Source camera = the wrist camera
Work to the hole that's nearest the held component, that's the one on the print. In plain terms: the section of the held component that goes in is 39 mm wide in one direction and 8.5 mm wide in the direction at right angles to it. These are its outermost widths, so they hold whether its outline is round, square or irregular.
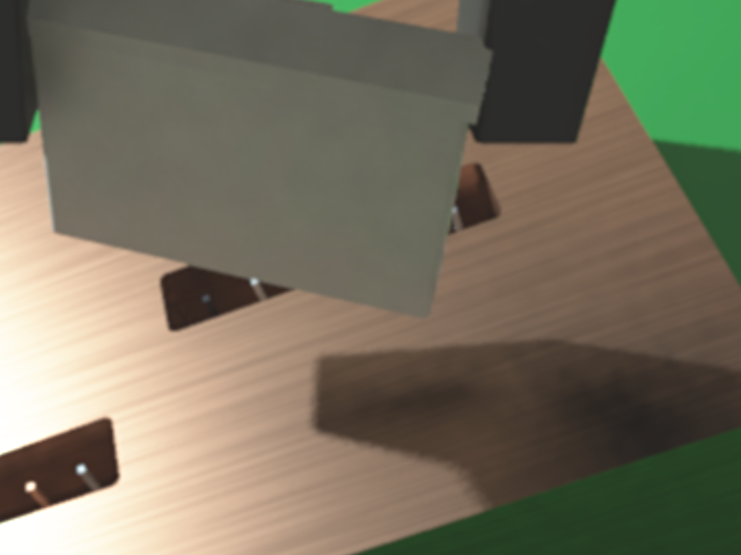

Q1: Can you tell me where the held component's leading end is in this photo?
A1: [244, 246]
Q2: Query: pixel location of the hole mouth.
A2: [324, 246]
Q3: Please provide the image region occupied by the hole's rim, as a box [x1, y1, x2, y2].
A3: [158, 159, 504, 334]
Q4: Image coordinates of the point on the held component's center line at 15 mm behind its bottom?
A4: [248, 136]
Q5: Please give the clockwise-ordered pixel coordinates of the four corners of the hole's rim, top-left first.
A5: [158, 275], [479, 159], [504, 215], [168, 334]
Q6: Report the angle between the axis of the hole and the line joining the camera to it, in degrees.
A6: 41
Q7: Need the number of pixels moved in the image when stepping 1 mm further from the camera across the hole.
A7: 6.6
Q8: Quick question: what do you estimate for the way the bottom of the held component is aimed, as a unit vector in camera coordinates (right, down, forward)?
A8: [0.00, 0.71, 0.70]
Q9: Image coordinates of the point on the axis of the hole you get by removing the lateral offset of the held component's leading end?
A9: [287, 160]
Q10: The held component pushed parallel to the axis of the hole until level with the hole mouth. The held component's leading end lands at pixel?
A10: [286, 330]
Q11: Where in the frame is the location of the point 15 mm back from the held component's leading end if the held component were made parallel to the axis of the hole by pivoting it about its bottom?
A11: [195, 149]
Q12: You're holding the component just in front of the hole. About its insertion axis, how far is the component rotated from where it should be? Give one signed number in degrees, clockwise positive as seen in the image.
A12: +26°
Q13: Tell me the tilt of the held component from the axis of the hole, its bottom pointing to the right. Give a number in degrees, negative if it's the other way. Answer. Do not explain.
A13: -19
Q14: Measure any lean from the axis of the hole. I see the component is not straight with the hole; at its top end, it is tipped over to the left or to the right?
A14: It is tipped to the right.
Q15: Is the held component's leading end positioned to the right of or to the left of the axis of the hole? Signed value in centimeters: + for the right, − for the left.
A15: -0.77
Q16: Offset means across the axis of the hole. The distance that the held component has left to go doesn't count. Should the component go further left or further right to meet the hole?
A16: right
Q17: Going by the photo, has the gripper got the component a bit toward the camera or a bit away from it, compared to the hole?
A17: A bit toward the camera, 8.6 mm.
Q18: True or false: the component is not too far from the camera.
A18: True
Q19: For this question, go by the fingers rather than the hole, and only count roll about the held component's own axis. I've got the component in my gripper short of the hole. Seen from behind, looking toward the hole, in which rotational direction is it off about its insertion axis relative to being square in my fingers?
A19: Clockwise
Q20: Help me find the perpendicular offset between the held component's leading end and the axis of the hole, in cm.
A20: 1.16
